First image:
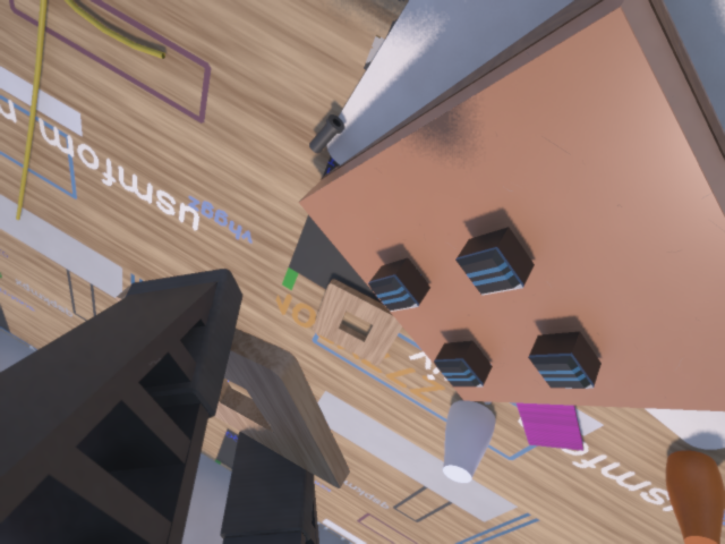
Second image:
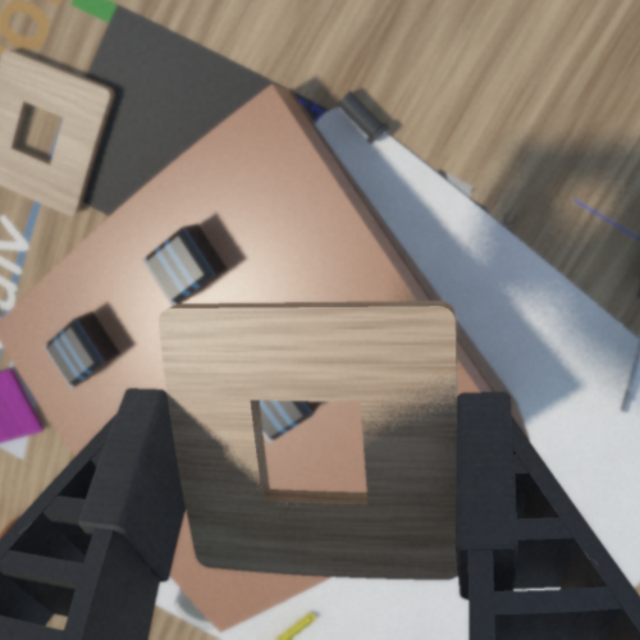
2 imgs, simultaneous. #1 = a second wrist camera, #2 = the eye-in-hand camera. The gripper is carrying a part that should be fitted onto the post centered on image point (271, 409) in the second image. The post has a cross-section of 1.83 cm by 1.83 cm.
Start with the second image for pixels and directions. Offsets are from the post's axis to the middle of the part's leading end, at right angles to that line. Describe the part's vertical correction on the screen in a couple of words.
Move it down
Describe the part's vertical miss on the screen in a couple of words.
Too far up
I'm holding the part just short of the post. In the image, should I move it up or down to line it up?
down
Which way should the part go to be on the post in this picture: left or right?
left
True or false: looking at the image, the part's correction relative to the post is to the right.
False
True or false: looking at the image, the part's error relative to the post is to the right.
True
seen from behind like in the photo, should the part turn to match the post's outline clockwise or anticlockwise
anticlockwise
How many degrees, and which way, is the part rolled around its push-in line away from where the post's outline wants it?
33° clockwise.
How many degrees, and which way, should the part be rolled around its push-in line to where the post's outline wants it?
33° counterclockwise.
